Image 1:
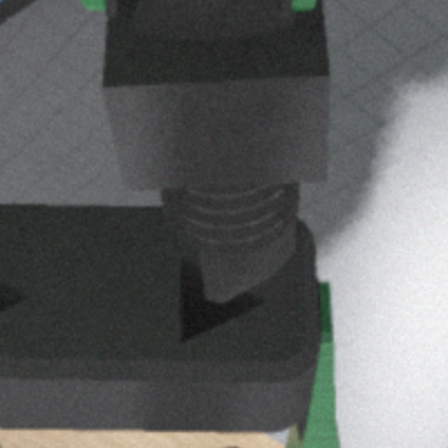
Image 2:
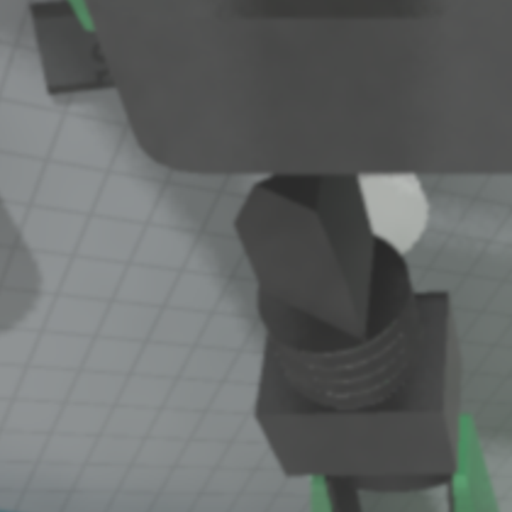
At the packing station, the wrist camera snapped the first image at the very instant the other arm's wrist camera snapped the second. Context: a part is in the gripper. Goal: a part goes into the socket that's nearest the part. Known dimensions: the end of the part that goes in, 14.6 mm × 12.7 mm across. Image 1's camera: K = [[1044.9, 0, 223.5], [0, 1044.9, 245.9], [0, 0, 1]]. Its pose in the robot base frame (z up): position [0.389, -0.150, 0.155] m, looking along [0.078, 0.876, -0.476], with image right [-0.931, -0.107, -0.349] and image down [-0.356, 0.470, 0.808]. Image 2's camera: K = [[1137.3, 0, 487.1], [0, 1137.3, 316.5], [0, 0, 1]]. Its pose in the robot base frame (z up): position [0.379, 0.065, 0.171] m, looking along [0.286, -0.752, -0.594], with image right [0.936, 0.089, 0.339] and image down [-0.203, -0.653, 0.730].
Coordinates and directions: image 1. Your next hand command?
Swing the part's back end 5° right, pivoting on its leading end. Move the part 0.4 cm left and 0.3 cm to the far side. Then slide it straight in.
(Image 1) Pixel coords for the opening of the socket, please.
(209, 300)
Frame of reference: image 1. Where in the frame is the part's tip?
(238, 279)
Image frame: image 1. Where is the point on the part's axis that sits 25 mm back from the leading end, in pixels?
(228, 168)
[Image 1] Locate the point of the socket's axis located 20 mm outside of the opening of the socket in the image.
(210, 224)
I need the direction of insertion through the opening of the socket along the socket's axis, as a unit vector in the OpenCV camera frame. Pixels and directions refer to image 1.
[-0.02, 0.58, 0.82]
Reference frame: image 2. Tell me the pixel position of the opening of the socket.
(329, 88)
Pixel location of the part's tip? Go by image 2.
(297, 182)
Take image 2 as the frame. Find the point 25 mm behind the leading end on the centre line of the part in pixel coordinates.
(343, 318)
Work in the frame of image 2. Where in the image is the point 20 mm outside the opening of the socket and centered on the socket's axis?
(350, 220)
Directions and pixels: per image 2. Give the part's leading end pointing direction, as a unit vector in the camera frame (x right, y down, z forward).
[-0.08, -0.56, -0.83]
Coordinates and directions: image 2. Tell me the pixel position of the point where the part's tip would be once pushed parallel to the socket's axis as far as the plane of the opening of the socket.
(282, 109)
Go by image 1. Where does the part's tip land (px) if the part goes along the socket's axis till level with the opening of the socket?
(235, 316)
